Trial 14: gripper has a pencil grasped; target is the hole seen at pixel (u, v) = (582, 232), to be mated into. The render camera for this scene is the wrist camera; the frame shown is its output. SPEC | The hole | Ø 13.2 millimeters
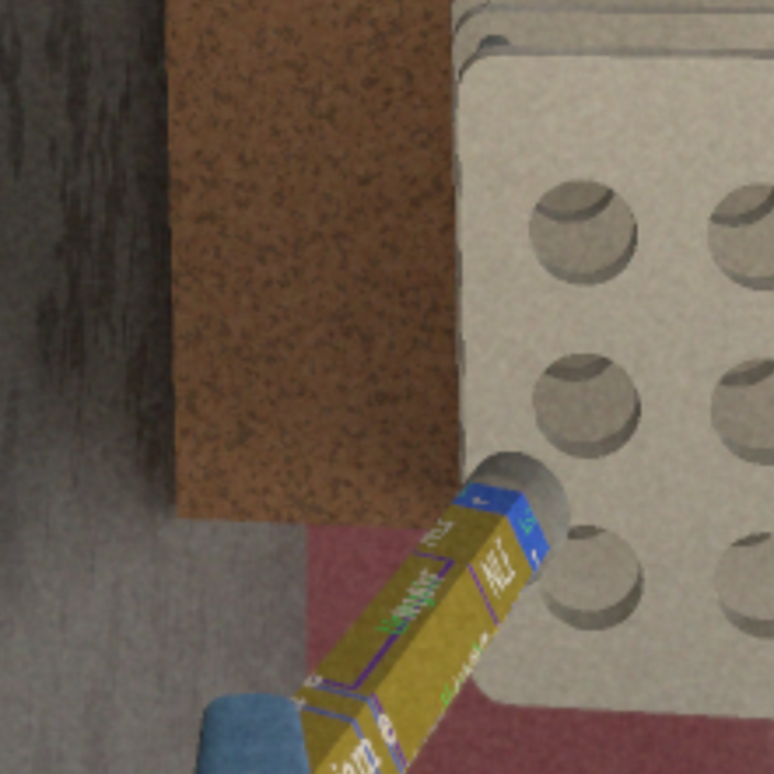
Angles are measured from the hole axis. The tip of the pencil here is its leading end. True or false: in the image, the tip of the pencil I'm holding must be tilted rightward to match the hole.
False

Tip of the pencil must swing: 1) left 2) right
1

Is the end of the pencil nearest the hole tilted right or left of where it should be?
right

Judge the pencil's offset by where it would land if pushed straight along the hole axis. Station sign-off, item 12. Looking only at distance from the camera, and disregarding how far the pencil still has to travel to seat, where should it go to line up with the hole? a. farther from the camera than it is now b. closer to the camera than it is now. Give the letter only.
b

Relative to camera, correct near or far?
Near

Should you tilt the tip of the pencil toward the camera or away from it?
toward

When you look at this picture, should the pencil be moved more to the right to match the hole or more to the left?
right

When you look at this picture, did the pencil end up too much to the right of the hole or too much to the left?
left
